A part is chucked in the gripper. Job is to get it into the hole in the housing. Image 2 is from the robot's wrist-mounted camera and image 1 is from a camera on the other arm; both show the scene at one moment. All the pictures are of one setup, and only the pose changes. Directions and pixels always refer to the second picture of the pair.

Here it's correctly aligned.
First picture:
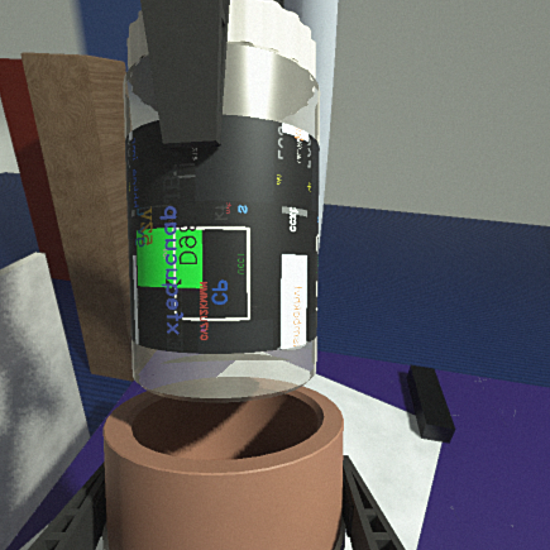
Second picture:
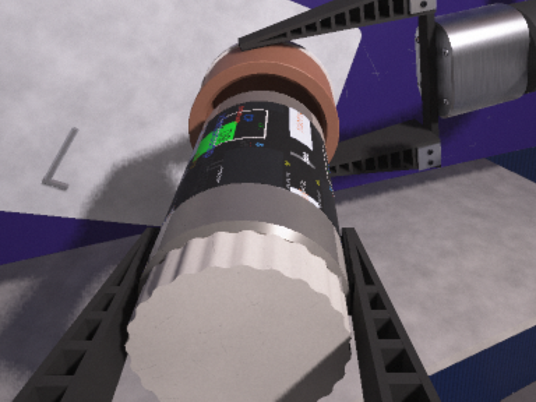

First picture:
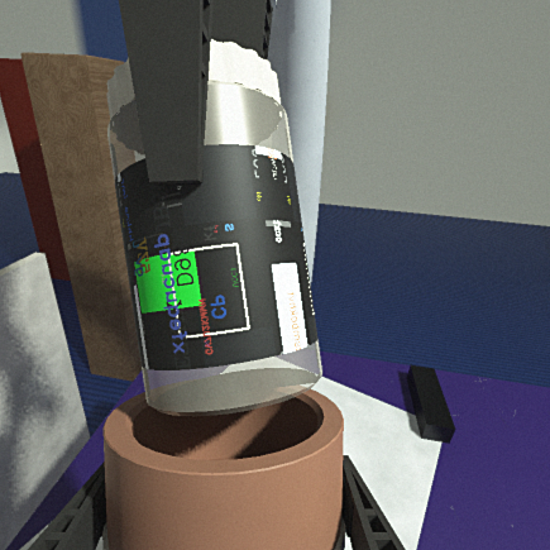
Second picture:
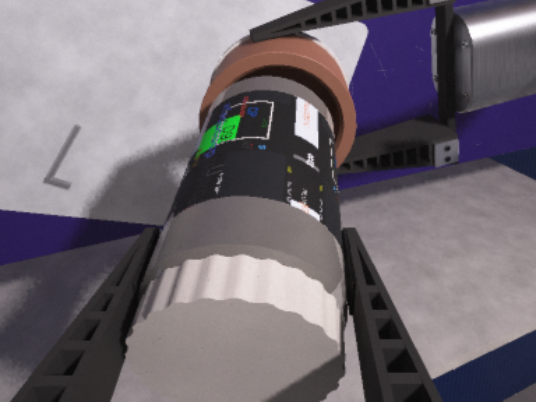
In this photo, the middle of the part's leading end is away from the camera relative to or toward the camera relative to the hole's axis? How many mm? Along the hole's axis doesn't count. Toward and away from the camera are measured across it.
Toward, 2.6 mm

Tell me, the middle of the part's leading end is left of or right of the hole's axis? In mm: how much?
Left, 3.9 mm

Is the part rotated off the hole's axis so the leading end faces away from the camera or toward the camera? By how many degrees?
Toward, 9°

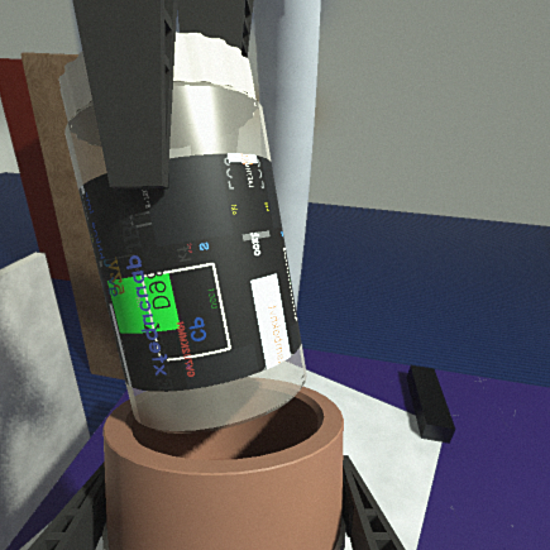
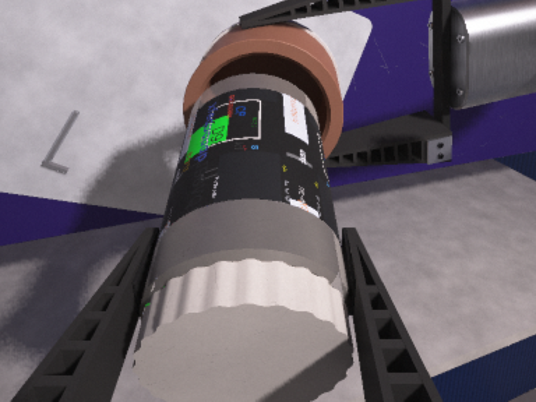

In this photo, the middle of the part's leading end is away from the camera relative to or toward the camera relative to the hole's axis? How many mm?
Away, 3.2 mm

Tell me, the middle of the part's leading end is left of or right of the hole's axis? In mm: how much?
Left, 3.3 mm

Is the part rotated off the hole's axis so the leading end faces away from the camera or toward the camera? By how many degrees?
Toward, 8°

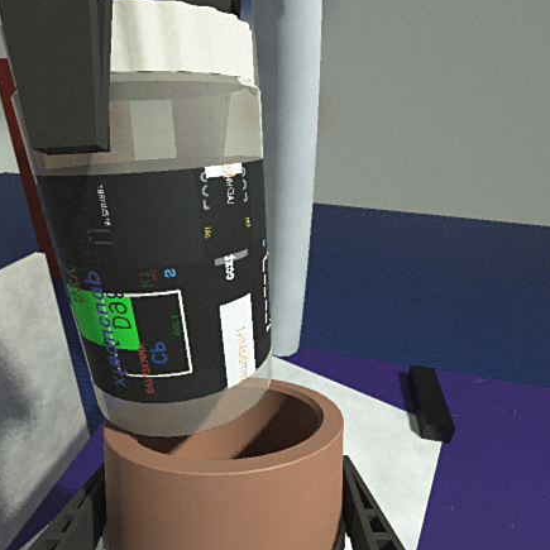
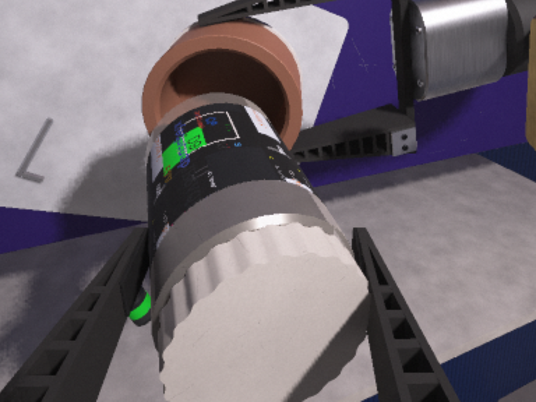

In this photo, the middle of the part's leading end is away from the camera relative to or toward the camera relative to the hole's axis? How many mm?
Away, 16.6 mm
